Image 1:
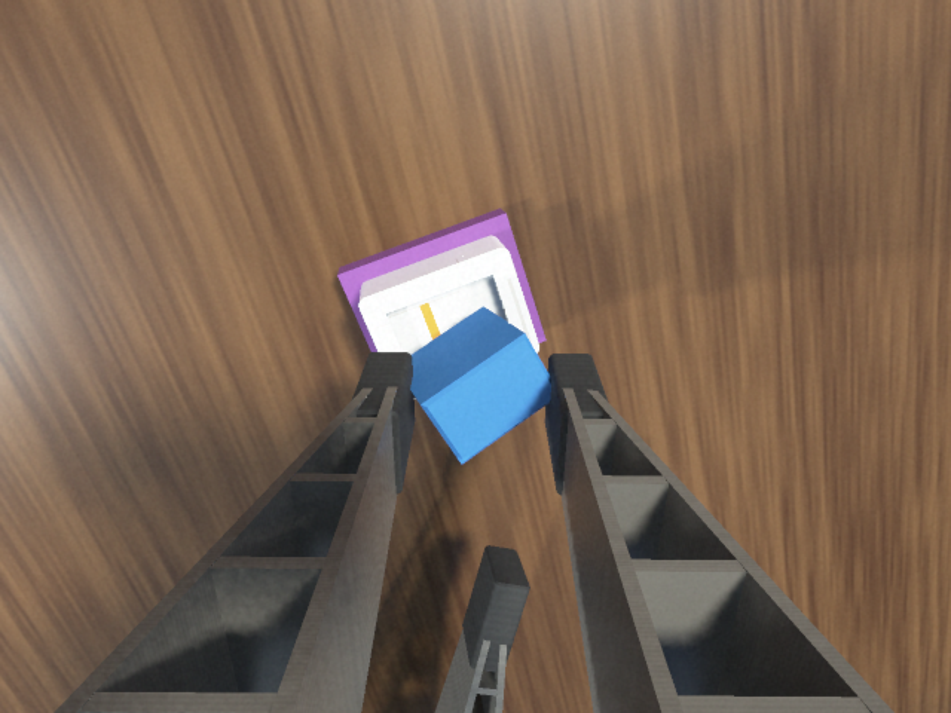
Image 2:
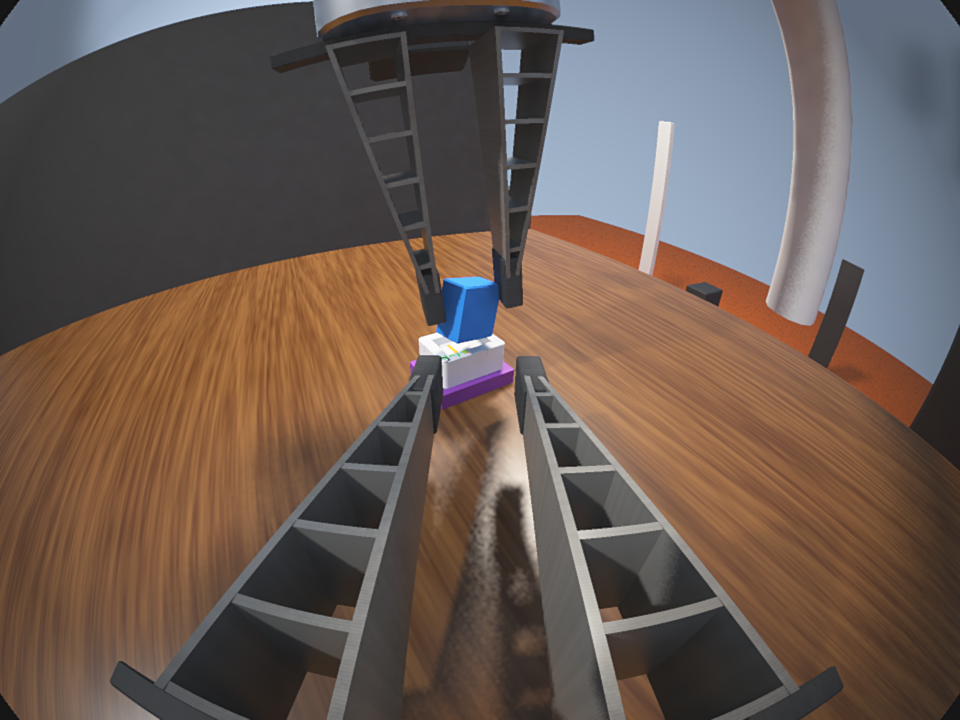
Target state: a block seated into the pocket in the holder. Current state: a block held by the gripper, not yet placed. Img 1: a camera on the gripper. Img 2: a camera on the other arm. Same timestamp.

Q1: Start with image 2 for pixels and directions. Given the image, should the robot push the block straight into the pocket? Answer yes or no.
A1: No. Swing the block's tail end 8° left and 7° closer to the camera, pivoting on its leading end. Twist it 11° clockwise, as seen from its tail end. Move the block 1.5 mm left and 5.8 mm farther from the camera. Then slide it straight in.
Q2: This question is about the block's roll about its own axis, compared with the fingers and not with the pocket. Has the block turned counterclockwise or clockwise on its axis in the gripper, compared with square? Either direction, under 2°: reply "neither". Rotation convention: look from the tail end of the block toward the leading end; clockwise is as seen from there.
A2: Counterclockwise
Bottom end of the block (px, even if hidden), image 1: (455, 361)
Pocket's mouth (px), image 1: (452, 328)
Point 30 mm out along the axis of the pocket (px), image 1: (468, 377)
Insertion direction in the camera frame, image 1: [-0.14, -0.36, 0.92]
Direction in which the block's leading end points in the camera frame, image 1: [-0.30, -0.28, 0.91]
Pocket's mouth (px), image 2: (461, 340)
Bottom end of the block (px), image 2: (464, 335)
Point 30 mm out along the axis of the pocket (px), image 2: (461, 285)
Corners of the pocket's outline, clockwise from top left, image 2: (430, 339), (473, 327), (492, 341), (447, 355)
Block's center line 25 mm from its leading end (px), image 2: (472, 286)
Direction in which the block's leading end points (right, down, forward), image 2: [-0.17, 0.90, 0.41]
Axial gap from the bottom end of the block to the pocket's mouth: 6.1 mm
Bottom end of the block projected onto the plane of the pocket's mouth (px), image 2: (464, 346)
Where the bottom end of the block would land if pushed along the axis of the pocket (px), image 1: (453, 352)
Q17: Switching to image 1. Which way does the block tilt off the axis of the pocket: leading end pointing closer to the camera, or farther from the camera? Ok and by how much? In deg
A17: Farther, 2°
